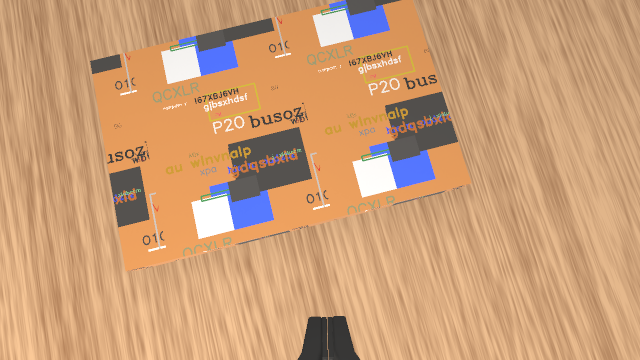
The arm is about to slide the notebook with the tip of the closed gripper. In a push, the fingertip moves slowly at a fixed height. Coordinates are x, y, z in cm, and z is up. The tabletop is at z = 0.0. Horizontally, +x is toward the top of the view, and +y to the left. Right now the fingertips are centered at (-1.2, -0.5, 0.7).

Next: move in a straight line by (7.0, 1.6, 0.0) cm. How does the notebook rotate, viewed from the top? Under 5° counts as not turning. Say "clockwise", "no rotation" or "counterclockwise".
no rotation

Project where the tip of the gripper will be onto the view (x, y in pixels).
(287, 151)

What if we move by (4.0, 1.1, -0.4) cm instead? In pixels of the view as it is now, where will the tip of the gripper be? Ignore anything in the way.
(299, 225)

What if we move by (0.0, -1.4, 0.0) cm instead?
(363, 333)
